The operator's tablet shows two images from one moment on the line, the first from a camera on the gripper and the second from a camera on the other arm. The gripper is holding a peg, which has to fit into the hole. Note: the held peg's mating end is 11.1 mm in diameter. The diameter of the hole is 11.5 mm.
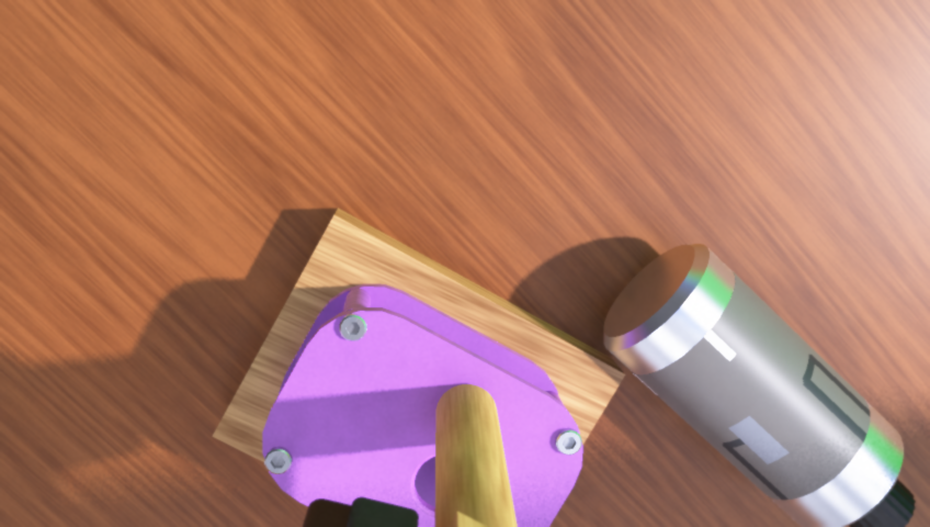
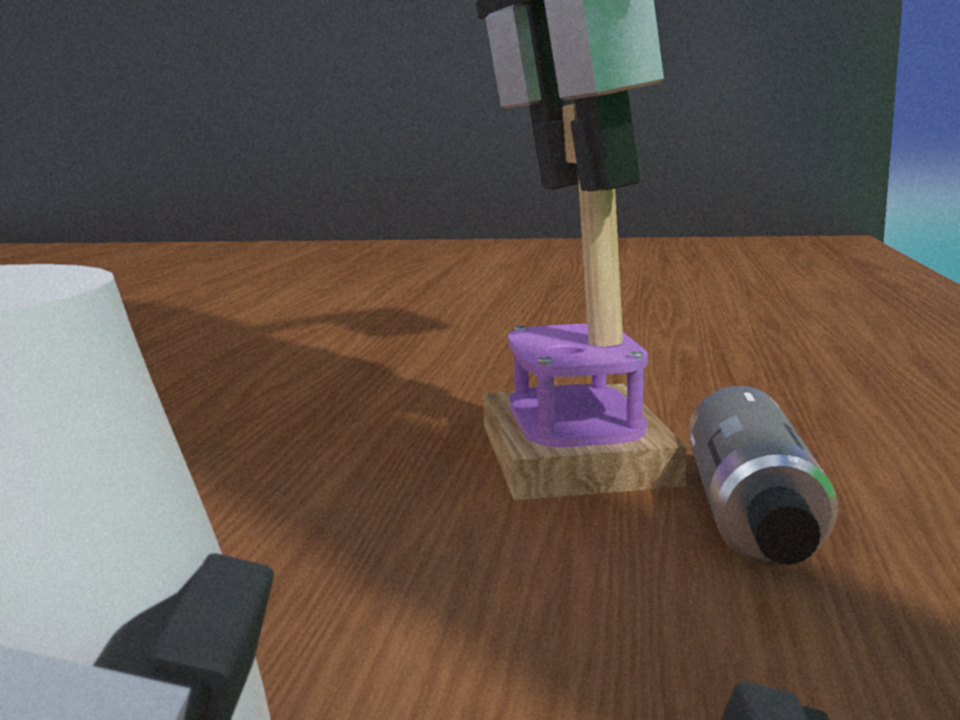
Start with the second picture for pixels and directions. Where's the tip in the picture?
(605,342)

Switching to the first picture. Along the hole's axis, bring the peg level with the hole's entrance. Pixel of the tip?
(466,412)

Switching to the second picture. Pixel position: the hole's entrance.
(565,349)

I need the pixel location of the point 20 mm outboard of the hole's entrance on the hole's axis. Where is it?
(565,286)

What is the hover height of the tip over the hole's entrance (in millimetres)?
0

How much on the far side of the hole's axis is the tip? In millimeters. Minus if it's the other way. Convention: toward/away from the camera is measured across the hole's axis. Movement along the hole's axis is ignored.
7

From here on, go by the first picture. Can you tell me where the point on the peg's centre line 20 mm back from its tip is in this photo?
(470,458)

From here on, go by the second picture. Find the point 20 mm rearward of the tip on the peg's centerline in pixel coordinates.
(602,281)

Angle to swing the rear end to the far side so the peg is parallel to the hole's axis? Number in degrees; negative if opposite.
-0.5

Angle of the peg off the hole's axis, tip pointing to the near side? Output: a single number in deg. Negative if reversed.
0.5

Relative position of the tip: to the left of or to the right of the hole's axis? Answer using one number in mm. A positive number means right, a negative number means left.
13

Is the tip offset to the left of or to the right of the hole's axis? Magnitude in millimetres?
13 mm right

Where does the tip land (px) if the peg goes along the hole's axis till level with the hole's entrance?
(605,343)

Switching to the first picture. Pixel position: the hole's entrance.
(445,485)

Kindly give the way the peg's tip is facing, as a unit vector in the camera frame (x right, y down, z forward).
[-0.03, -0.20, 0.98]

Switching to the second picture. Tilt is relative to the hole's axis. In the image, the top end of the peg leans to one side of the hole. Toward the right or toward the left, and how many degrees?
Toward the left, 3.3°

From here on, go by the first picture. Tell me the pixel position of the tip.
(466,413)
